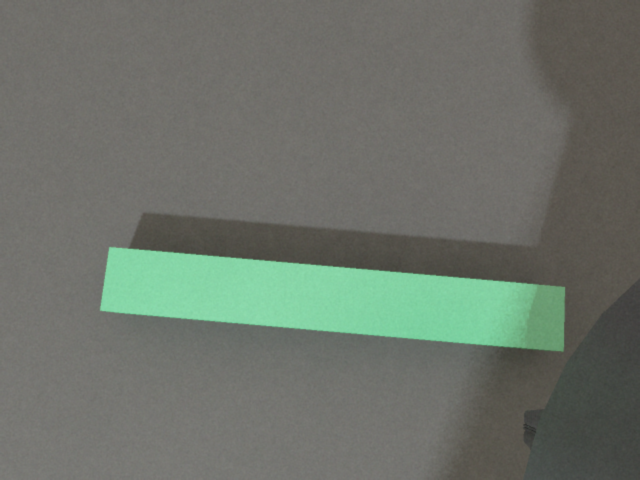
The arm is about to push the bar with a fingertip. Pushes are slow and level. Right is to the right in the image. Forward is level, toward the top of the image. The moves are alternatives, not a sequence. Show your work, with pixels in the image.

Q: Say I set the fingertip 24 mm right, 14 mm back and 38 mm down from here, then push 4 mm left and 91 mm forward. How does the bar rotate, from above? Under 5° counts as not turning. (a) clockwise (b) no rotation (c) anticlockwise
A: Center of mass: (333, 300)
Path: (563, 450) to (537, 200)
Looking along the push, its line passes 79 mm right of the center of mass.
Pushing on the right turns it counterclockwise.
Answer: c

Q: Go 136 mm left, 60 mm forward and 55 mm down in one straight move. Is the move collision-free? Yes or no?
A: Path of the gripper's tip: (532, 427) to (136, 250)
Height above the table: 49 mm to -6 mm
After 86 mm, a finger hits the bar at (278, 318).
Answer: No

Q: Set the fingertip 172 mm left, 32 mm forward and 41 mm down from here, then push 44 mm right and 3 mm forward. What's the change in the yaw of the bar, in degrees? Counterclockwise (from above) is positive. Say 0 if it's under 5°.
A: Center of mass: (333, 300)
Path: (22, 322) to (143, 312)
Looking along the push, its line passes 1 mm left of the center of mass.
That leaves almost no lever to turn it.
Answer: 0

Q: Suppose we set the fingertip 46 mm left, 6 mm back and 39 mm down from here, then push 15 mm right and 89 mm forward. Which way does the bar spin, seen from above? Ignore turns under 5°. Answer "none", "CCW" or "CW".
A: Center of mass: (333, 300)
Path: (366, 429) to (401, 186)
Looking along the push, its line passes 19 mm right of the center of mass.
Pushing on the right turns it counterclockwise.
Answer: CCW

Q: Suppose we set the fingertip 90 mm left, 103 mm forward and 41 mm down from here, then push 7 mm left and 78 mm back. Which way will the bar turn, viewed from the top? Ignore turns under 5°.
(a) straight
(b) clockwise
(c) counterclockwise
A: Center of mass: (333, 300)
Path: (248, 137) to (226, 340)
Looking along the push, its line passes 38 mm right of the center of mass.
Pushing on the right turns it counterclockwise.
Answer: c

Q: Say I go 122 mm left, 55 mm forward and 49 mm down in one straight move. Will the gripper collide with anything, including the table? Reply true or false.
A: Path of the gripper's tip: (532, 427) to (166, 261)
Height above the table: 49 mm to -1 mm
After 86 mm, a finger hits the bar at (279, 317).
Answer: true
